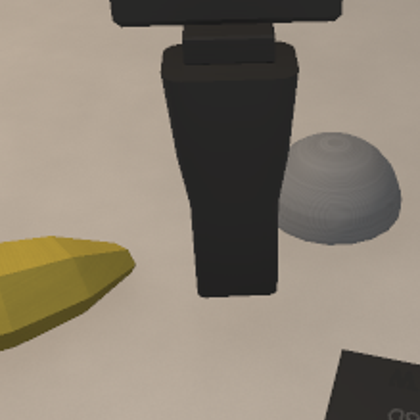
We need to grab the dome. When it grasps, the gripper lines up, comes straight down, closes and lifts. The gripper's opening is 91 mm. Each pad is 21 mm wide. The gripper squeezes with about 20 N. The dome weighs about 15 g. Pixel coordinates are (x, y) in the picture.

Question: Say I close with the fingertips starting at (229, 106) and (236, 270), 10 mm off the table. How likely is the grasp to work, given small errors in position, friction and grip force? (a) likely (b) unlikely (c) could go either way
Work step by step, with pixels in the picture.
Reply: Way in: clear.
Between the pads: nothing. They close 2 mm to the side of it.
Answer: b
